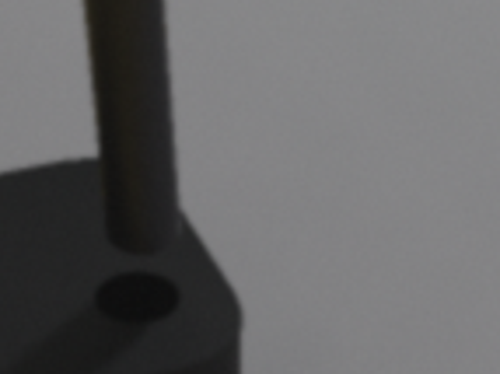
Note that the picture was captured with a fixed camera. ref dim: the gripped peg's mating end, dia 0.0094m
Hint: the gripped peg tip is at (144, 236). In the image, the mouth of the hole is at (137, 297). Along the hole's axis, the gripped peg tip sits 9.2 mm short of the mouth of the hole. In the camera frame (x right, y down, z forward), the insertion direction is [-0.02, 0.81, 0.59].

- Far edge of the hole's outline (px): (137, 271)
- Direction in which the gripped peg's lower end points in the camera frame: [0.04, 0.77, 0.64]
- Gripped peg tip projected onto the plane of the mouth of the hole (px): (145, 294)
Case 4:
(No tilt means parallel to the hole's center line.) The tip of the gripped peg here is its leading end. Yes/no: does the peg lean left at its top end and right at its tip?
yes
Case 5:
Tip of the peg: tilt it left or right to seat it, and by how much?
Left by 3.5°
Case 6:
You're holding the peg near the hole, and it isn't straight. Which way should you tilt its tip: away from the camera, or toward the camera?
toward
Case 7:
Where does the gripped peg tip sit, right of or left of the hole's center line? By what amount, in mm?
Right, 1 mm
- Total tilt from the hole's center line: 5.0°
